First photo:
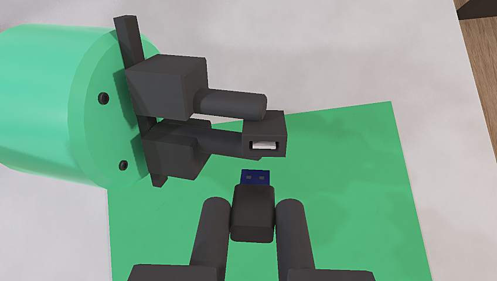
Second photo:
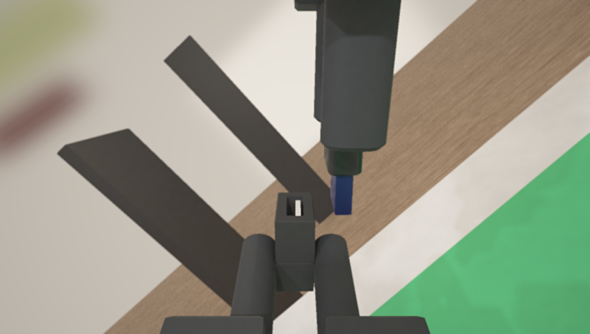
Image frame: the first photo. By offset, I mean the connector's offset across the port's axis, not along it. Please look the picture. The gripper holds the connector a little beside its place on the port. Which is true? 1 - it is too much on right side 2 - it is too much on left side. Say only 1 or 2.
2
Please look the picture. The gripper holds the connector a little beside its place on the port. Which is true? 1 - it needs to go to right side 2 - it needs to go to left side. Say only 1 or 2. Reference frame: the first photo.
1
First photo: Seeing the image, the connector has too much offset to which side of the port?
The left
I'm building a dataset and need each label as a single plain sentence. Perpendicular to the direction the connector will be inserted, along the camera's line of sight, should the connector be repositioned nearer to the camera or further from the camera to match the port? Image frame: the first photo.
It should be repositioned nearer to the camera.
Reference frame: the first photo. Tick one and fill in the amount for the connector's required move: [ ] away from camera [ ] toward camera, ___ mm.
Toward camera, 13 mm
